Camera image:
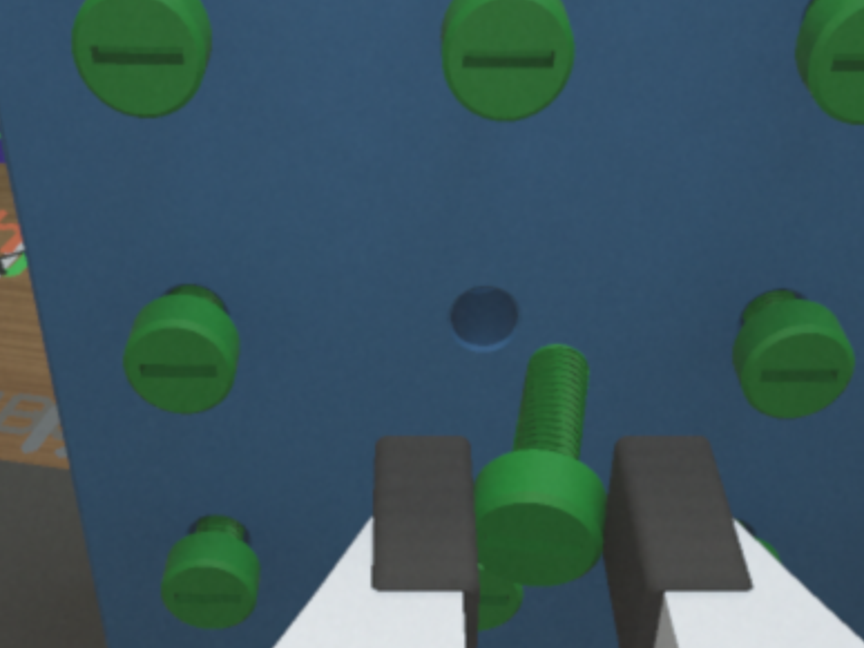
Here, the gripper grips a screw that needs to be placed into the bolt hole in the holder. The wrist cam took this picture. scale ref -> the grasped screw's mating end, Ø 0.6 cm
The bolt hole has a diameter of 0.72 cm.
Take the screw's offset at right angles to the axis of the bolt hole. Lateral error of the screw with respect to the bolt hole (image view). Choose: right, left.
Right
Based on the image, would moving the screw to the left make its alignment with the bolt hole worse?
No
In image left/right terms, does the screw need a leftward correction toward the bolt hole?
Yes
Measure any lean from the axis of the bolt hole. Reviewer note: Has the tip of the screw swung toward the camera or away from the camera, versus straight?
The tip has swung 6° toward the camera.
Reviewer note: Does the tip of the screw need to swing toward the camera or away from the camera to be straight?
The tip needs to swing 6° away from the camera.
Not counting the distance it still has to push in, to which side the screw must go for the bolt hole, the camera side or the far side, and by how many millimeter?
To the far side, 4.7 mm.
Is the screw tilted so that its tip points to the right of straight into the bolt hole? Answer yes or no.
yes
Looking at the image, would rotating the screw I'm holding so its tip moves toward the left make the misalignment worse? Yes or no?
No
